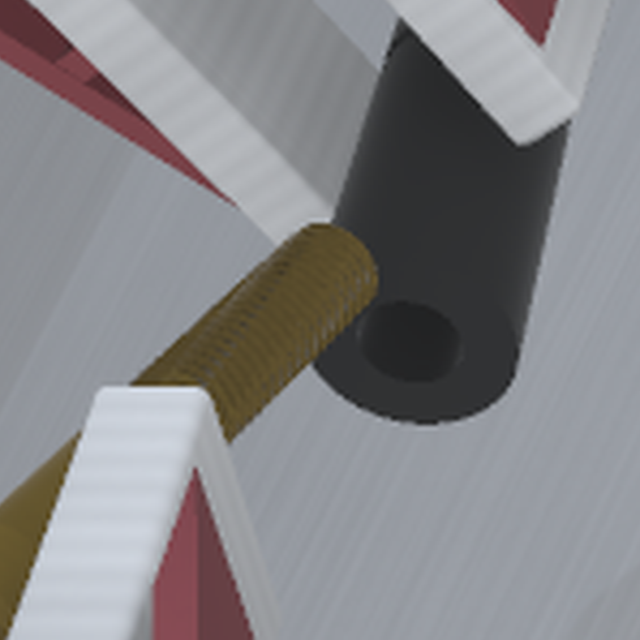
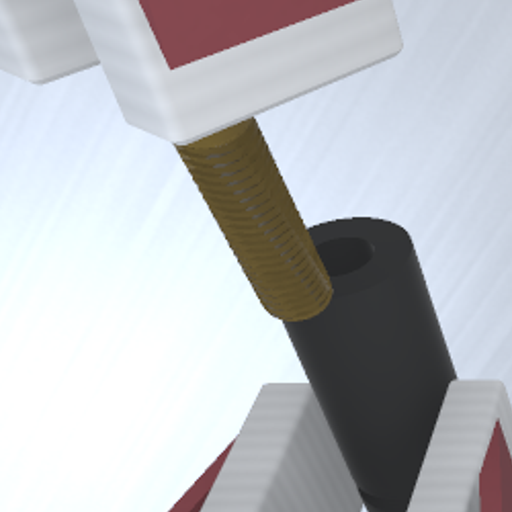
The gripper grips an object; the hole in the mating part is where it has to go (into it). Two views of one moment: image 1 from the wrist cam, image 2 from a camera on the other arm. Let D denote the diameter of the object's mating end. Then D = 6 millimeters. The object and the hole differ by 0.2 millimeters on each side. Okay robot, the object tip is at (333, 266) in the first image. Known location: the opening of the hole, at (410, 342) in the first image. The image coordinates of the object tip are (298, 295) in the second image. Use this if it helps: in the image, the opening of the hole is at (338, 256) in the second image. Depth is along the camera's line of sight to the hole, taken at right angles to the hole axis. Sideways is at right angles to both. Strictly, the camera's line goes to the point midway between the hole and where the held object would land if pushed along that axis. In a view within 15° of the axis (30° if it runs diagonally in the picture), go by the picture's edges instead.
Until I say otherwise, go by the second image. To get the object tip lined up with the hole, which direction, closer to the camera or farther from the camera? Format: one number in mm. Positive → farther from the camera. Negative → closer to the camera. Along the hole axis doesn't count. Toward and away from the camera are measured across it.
6.0
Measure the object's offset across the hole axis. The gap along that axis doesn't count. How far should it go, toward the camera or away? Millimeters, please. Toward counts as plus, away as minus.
-6.0 mm
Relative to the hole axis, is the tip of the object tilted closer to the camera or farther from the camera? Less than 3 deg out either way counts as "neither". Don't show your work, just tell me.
farther
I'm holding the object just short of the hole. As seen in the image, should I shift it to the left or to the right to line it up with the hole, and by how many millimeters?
To the right, 4.4 mm
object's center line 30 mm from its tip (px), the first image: (53, 536)
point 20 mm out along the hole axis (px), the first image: (348, 569)
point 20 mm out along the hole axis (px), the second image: (257, 49)
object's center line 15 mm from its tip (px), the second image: (237, 175)
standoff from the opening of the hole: 1.0 mm
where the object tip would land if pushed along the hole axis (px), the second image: (301, 304)
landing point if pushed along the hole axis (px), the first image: (336, 256)
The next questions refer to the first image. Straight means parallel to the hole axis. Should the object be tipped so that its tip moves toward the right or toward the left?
Its tip should move toward the left.
